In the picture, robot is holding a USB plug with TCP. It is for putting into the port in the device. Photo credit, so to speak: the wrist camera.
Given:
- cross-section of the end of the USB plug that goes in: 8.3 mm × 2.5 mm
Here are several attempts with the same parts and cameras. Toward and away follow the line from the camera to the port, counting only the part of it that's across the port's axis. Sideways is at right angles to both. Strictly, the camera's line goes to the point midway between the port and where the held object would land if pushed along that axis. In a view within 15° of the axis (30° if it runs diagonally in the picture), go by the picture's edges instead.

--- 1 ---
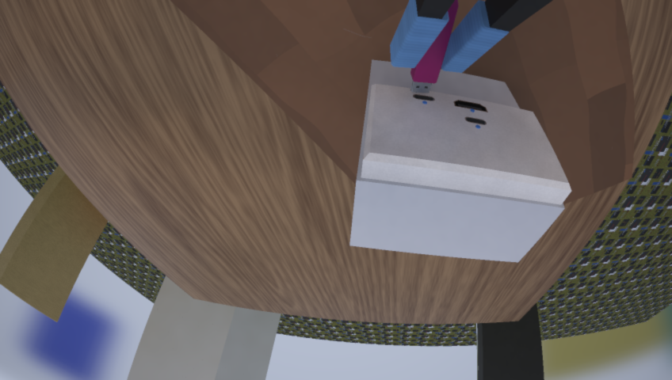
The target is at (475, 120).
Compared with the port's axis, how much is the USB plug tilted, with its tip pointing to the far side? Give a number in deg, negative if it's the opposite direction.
8
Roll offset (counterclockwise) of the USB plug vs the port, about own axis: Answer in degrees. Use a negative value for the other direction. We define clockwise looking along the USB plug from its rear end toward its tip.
9
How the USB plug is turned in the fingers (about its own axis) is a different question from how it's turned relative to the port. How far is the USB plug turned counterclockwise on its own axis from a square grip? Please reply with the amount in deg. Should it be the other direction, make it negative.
0
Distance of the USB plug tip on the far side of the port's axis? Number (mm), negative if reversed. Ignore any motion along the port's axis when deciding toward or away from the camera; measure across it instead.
5.8
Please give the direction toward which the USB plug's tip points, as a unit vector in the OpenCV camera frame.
[-0.01, 0.52, 0.85]
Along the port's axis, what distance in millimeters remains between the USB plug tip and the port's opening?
2.3 mm

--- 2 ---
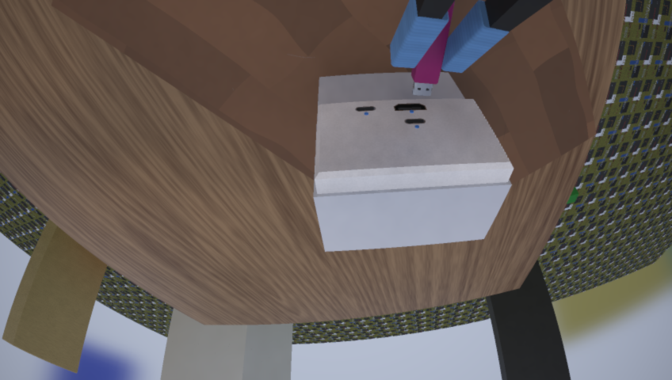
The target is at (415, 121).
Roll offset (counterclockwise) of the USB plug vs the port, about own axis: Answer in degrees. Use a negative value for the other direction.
0
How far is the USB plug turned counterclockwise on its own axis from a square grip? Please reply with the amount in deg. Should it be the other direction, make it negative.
0
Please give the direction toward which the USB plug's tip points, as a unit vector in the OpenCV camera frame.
[-0.01, 0.65, 0.76]
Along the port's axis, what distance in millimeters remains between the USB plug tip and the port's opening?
14.3 mm

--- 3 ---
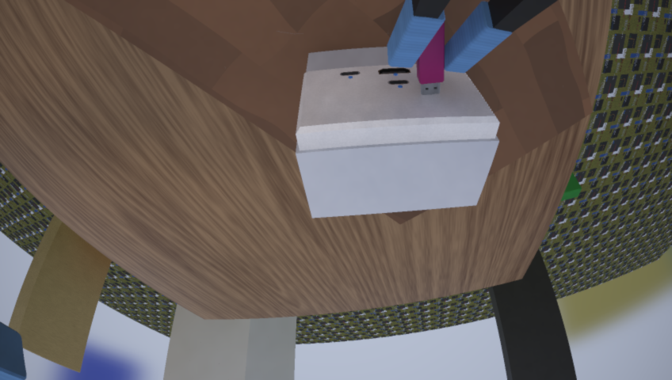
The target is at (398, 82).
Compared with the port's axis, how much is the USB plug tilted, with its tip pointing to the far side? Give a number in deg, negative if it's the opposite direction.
5
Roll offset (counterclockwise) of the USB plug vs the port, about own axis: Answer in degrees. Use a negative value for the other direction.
-1
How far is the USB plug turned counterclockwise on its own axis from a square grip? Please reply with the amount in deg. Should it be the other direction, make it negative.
-1
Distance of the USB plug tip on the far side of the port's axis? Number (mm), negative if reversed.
-8.2
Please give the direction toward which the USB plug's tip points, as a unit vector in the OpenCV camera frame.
[0.21, 0.58, 0.79]
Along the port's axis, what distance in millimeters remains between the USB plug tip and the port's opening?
0.6 mm

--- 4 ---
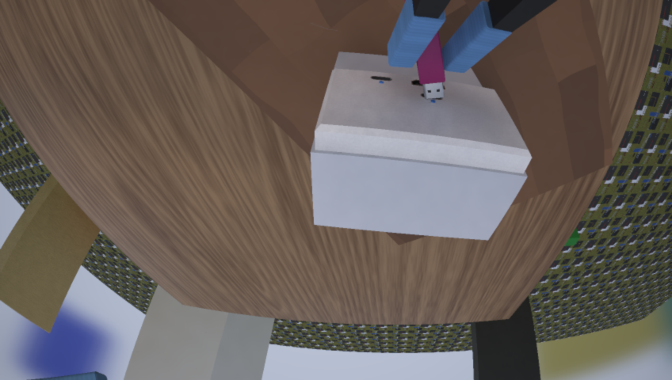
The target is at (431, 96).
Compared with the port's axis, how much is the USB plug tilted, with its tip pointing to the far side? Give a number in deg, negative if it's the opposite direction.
-7
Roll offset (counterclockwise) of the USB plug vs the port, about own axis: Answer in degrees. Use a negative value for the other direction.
-5
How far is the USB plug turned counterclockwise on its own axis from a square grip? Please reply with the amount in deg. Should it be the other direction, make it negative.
-14
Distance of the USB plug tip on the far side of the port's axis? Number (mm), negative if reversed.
-3.0
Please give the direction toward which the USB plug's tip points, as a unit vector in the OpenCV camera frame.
[0.25, 0.80, 0.54]
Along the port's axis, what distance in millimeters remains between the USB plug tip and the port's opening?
1.4 mm

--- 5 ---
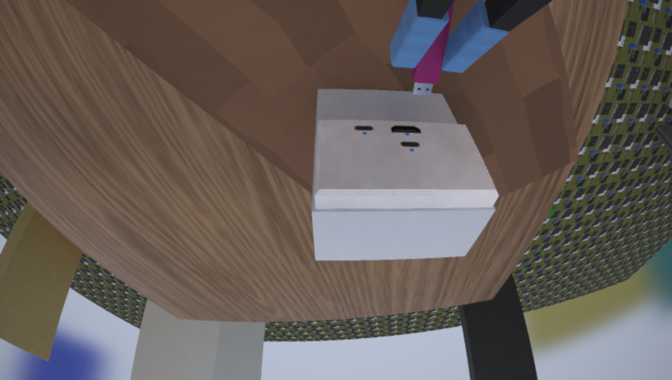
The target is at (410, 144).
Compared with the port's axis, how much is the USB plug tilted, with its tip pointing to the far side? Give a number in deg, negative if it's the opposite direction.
0
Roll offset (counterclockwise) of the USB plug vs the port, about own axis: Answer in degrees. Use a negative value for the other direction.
0
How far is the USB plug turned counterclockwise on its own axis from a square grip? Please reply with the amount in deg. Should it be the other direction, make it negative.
0
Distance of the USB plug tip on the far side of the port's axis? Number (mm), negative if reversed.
0.0
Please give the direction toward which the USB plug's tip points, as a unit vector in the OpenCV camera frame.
[-0.01, 0.65, 0.76]
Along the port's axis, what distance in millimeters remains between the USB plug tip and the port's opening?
27.7 mm

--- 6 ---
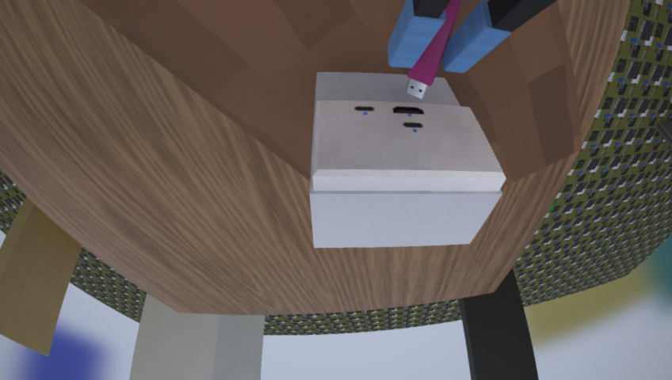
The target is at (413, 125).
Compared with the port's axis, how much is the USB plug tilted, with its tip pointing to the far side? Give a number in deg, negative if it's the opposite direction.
-14
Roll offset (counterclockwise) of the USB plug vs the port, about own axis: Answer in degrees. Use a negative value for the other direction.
-27
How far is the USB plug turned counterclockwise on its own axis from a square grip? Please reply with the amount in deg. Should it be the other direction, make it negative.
-26
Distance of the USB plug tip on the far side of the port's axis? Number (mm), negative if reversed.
-4.2
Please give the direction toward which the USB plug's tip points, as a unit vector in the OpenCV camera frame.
[-0.21, 0.75, 0.63]
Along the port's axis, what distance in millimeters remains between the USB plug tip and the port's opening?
17.9 mm

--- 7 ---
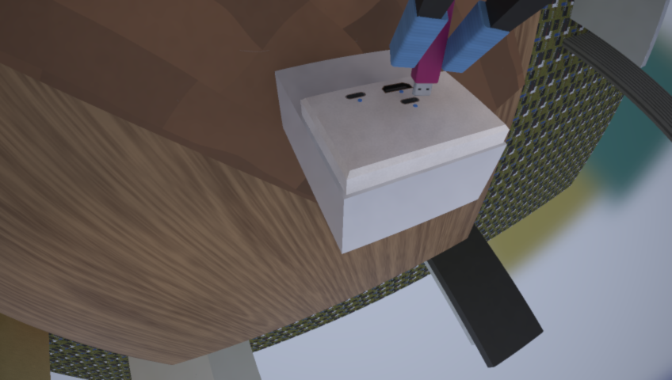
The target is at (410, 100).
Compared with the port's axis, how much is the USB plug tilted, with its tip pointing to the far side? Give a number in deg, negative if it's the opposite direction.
-3
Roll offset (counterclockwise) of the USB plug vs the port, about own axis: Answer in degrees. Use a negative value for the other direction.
-15
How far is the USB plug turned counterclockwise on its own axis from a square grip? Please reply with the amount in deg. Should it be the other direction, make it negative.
7
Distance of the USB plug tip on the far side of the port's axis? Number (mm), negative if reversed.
-4.3
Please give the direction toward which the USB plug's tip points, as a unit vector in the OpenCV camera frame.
[-0.01, 0.65, 0.76]
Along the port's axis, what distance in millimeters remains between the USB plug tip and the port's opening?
7.2 mm

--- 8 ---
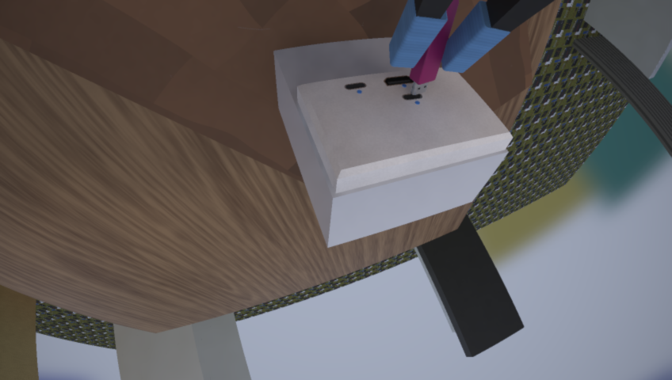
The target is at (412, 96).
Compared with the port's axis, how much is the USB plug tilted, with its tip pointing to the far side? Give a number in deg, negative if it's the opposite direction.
-1
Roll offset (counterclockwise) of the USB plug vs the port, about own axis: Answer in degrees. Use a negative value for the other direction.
13
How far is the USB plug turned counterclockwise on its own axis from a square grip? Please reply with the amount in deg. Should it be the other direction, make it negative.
31
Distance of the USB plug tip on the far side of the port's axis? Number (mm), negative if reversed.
2.4
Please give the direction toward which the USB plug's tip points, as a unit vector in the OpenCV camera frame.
[-0.05, 0.56, 0.83]
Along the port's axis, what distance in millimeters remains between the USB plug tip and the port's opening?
1.5 mm
